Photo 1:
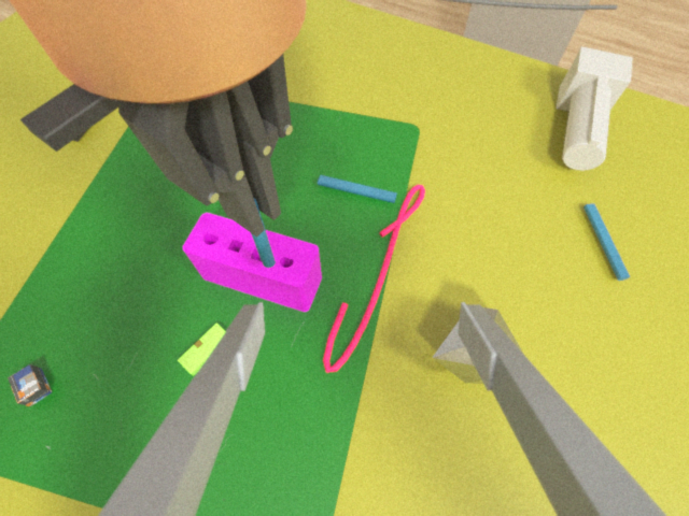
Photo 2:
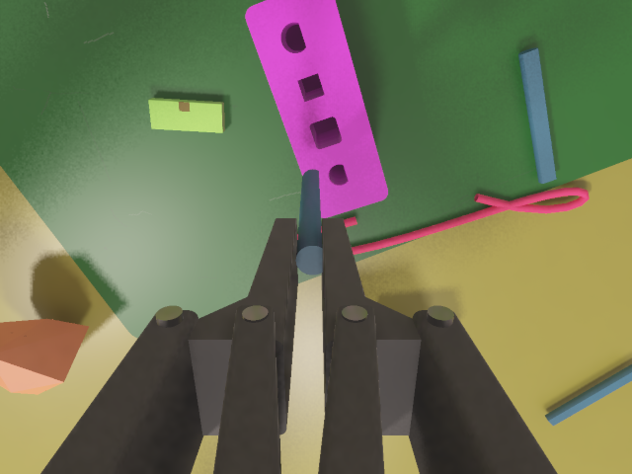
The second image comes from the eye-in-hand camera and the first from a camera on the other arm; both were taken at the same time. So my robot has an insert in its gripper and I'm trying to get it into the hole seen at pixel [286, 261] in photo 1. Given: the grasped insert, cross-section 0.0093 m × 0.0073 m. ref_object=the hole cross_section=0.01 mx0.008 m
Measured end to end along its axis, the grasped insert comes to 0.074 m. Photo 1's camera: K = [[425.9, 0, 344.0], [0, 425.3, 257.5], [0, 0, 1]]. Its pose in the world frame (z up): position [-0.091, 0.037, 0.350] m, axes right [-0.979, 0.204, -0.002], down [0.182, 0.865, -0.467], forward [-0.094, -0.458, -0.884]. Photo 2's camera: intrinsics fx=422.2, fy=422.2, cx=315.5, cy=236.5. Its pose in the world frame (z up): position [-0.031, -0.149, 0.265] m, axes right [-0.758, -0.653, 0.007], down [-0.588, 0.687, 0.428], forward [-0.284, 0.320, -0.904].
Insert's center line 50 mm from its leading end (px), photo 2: (312, 225)
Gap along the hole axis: 15.3 mm
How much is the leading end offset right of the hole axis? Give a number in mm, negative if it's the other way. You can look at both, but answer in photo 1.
-11.9
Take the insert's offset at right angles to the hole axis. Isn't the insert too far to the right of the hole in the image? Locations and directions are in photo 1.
No
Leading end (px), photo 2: (312, 179)
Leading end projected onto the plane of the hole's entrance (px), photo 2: (312, 169)
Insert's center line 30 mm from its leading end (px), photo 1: (261, 240)
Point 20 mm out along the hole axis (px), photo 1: (283, 248)
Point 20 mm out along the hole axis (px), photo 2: (342, 188)
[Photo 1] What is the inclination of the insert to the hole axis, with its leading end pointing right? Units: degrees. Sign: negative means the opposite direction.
0
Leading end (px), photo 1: (269, 261)
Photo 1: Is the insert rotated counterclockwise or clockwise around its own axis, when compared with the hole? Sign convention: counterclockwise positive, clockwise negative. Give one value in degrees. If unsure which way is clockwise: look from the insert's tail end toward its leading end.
-19
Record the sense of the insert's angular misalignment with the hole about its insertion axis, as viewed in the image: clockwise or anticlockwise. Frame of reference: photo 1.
clockwise
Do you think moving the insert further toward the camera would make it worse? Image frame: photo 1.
Yes
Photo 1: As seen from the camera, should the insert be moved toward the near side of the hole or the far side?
far
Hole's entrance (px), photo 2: (339, 174)
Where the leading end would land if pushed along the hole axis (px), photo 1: (272, 271)
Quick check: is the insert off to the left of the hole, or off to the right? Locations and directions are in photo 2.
It's off to the left.
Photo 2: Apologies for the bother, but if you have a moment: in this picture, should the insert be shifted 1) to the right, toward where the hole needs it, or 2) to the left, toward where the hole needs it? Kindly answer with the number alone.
1
